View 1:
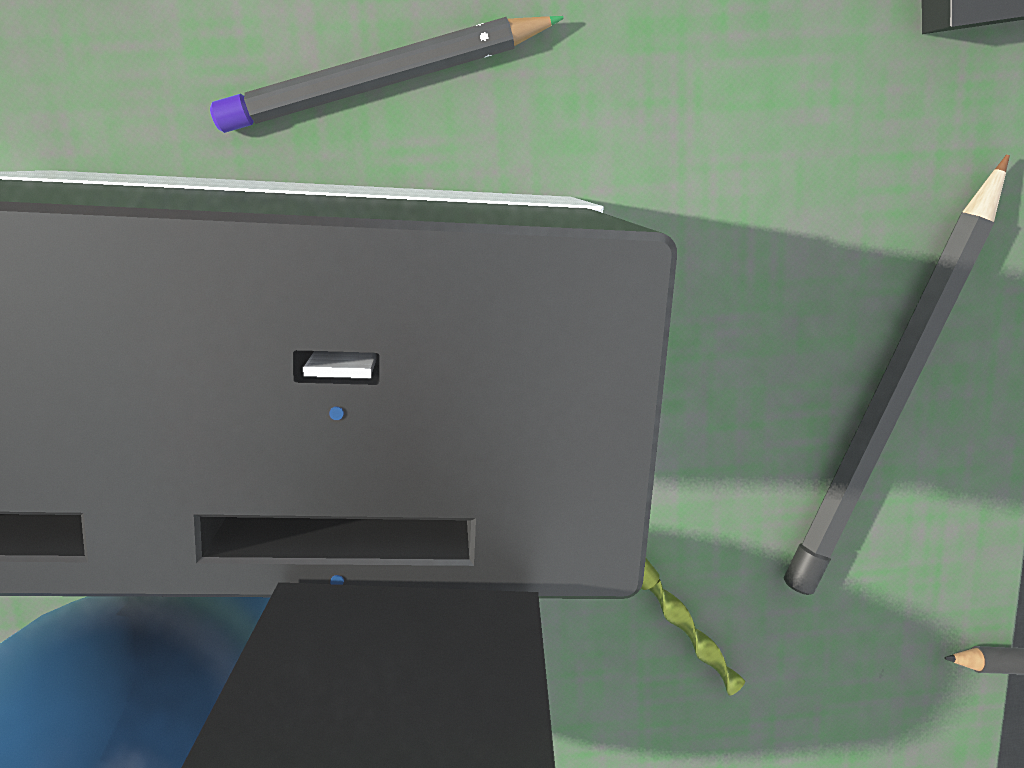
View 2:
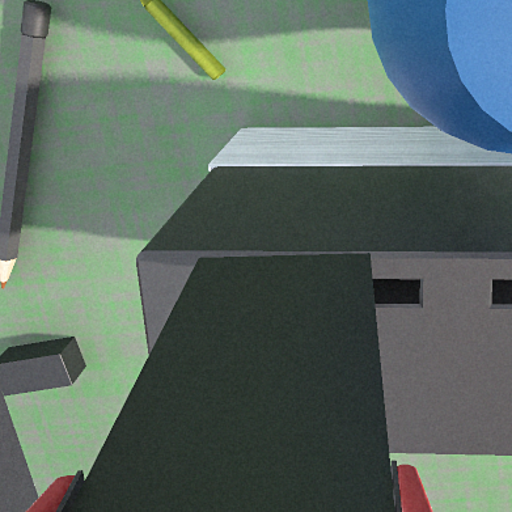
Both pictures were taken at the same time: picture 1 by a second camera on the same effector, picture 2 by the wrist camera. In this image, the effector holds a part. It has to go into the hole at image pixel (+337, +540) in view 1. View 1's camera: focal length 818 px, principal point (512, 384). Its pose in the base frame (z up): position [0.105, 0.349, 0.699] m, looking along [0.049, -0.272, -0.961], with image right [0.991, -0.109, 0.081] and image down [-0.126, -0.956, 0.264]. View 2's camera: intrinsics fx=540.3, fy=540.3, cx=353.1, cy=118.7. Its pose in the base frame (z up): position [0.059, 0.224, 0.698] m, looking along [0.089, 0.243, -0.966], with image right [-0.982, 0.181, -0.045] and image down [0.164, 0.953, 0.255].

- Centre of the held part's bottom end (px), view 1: (408, 602)
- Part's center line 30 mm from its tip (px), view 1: (382, 732)
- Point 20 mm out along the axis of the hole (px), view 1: (318, 609)
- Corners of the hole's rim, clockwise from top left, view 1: (198, 518), (471, 522), (469, 561), (200, 559)
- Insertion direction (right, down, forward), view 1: [-0.08, -0.26, 0.96]
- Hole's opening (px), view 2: (335, 292)
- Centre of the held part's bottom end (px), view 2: (285, 265)
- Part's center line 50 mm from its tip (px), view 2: (249, 444)
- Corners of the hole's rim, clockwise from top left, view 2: (250, 279), (420, 280), (420, 305), (252, 304)
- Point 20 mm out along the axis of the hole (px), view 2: (327, 347)
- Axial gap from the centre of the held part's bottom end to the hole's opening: 2.8 mm
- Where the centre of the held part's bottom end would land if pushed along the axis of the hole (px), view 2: (287, 259)
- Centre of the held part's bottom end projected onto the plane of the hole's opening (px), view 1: (409, 593)
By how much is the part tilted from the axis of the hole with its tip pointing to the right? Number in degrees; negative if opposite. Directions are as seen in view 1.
4
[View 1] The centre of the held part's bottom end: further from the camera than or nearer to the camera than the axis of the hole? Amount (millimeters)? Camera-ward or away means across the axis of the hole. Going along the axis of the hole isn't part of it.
Further, 7.3 mm
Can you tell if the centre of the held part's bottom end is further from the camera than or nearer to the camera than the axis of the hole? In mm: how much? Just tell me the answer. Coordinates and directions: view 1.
Further, 7.3 mm
